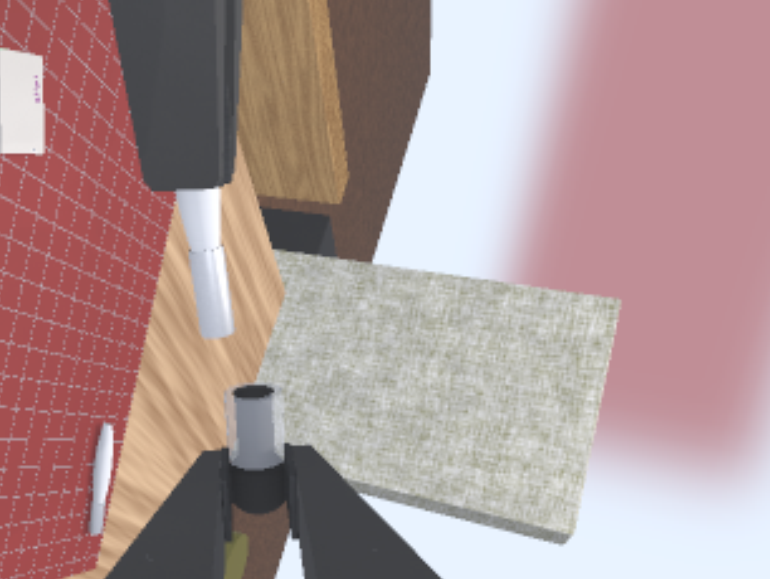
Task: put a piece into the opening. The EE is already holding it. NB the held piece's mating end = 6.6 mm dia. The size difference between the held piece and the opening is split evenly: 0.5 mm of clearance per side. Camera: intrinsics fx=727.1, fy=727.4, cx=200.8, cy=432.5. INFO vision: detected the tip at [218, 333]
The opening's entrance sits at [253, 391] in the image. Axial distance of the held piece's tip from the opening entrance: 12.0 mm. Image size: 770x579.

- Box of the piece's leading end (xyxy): [201, 328, 235, 339]
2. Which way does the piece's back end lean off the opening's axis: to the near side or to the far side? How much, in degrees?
0°
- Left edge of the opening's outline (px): [234, 393]
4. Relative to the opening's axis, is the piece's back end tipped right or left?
Left
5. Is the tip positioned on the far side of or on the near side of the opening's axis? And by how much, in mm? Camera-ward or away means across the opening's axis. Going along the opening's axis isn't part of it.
0.8 mm to the far side
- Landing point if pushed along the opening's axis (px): [222, 392]
